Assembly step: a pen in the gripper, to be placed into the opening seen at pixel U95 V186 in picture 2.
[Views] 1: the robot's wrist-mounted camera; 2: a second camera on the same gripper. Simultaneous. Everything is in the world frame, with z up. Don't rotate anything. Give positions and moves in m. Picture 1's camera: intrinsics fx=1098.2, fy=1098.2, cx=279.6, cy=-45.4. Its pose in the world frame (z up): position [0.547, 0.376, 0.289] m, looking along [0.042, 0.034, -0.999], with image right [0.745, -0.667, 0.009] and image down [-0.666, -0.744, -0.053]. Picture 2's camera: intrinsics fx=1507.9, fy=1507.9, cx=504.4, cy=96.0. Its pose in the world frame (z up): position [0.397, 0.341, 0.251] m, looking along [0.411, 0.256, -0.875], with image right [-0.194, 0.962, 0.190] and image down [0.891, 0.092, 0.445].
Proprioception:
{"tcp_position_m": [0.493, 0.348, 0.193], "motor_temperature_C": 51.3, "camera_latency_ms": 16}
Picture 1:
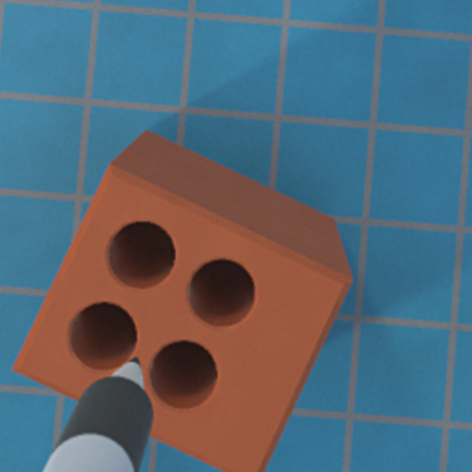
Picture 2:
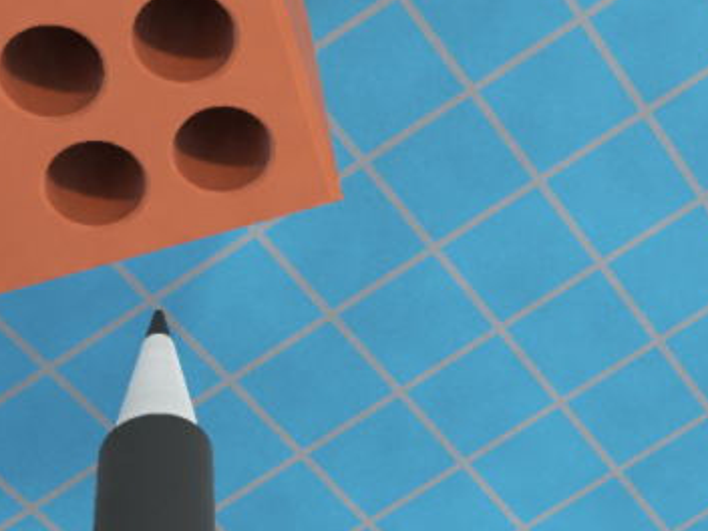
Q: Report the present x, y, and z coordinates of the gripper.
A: [0.493, 0.348, 0.193]

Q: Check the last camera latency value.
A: 16 ms

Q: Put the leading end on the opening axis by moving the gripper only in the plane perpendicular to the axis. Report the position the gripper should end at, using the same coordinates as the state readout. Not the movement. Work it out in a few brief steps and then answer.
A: Now at [0.493, 0.348, 0.193]
Move by [0.009, -0.008, 0.000]
x: 0.493 + 0.009 = 0.502
y: 0.348 - 0.008 = 0.340
z: 0.193 + 0.000 = 0.193
Answer: [0.502, 0.340, 0.193]
